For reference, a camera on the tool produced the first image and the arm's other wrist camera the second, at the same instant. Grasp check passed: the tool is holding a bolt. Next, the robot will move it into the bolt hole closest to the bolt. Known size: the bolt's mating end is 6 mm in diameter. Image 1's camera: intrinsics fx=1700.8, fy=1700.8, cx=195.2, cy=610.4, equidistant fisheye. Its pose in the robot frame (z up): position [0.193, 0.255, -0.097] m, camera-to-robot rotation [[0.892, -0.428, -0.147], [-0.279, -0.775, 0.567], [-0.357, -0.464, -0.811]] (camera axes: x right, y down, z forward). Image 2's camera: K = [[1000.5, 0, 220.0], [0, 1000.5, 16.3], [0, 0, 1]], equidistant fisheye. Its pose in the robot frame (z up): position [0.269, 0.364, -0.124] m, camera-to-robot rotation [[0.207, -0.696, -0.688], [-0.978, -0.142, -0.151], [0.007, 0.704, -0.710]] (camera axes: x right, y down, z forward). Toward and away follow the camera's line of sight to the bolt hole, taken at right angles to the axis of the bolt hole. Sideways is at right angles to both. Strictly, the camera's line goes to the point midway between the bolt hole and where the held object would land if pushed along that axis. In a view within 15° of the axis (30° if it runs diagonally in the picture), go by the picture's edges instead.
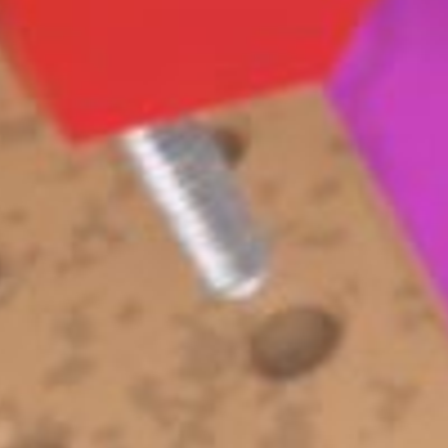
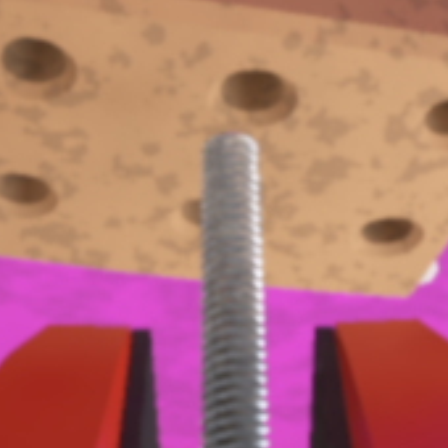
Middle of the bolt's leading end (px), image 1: (237, 269)
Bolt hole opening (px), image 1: (286, 330)
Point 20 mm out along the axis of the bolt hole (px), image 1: (193, 159)
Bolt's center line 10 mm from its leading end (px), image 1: (189, 183)
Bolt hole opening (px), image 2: (252, 99)
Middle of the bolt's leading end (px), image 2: (229, 147)
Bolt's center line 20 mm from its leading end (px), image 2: (232, 316)
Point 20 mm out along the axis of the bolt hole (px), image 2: (258, 258)
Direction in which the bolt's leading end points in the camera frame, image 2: [-0.01, -0.70, 0.71]
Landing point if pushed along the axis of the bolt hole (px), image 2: (228, 103)
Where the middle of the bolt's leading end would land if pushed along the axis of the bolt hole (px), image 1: (263, 316)
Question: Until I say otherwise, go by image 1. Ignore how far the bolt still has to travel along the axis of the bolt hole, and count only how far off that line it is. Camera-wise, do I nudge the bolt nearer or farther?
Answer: nearer
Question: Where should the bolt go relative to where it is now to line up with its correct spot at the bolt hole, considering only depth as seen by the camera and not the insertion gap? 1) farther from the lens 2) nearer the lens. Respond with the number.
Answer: 2
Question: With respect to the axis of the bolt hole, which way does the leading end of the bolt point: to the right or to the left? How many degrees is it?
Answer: 0.0 deg
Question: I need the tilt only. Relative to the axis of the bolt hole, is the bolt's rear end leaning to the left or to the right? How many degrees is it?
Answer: 0.0 deg
